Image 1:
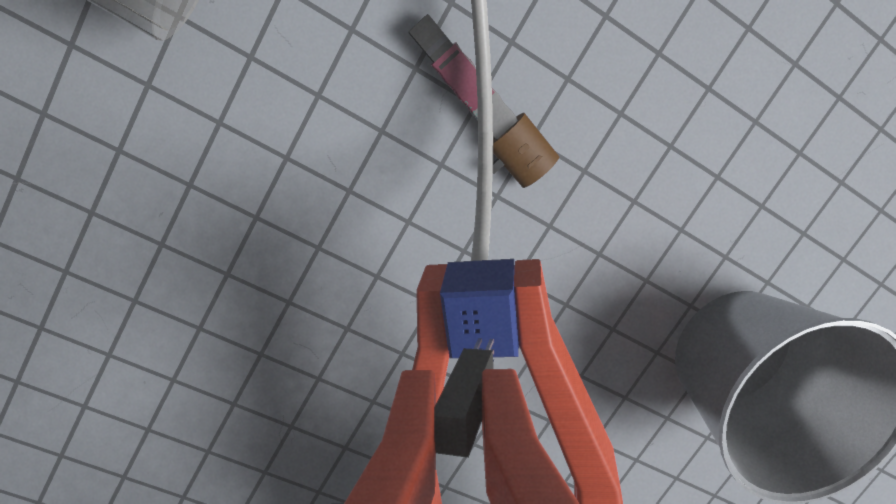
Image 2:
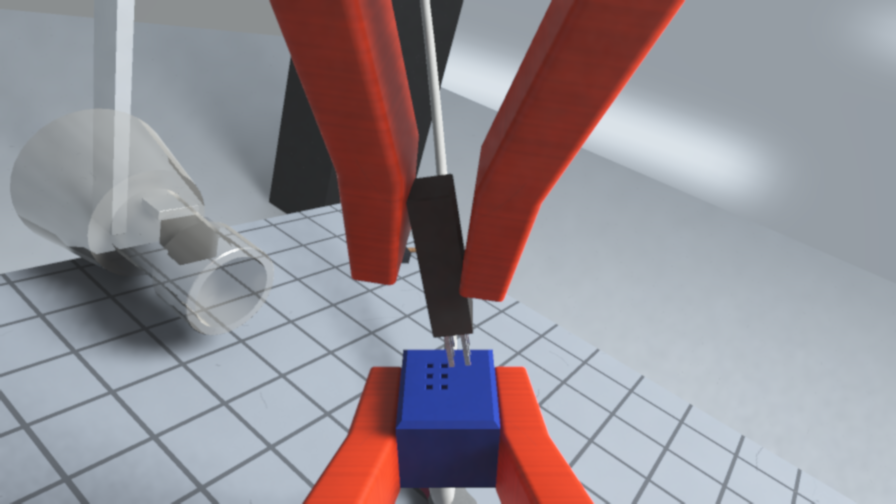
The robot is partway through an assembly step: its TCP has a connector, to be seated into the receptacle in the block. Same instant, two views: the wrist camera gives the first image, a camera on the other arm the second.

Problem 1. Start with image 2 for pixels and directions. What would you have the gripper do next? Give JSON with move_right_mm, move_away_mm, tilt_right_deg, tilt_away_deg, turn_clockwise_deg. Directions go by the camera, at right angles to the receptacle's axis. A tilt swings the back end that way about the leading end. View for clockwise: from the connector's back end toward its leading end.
{"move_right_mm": -3.9, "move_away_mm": 2.6, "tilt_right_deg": 9, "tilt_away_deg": -6, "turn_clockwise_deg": -1}
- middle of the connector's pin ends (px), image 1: (486, 350)
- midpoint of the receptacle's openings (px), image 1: (470, 322)
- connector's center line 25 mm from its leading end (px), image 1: (456, 421)
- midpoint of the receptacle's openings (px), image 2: (436, 375)
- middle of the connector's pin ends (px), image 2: (460, 354)
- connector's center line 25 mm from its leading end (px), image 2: (435, 214)
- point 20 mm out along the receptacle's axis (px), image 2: (435, 281)
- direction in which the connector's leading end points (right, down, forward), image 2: [0.15, 0.88, 0.46]
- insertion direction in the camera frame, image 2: [0.00, 0.84, 0.55]
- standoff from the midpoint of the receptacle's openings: 7 mm
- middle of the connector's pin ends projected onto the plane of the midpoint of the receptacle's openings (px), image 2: (459, 386)
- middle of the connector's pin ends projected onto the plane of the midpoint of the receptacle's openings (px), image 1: (488, 331)
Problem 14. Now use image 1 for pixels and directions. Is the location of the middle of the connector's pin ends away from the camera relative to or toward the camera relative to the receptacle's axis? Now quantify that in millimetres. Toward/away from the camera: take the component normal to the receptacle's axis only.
away, 2 mm
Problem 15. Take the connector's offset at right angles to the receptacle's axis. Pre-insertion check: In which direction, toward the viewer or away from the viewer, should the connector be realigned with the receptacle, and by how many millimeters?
Toward the viewer, 2 mm
